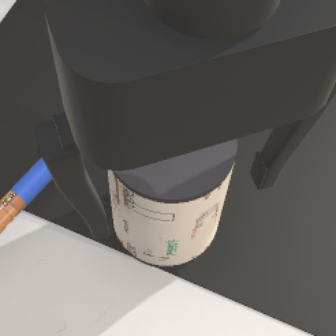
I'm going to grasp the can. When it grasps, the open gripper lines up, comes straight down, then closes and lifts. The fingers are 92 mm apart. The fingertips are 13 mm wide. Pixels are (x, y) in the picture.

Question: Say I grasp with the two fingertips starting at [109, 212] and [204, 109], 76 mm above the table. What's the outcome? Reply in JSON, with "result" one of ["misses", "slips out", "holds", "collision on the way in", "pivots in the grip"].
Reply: {"result": "holds"}
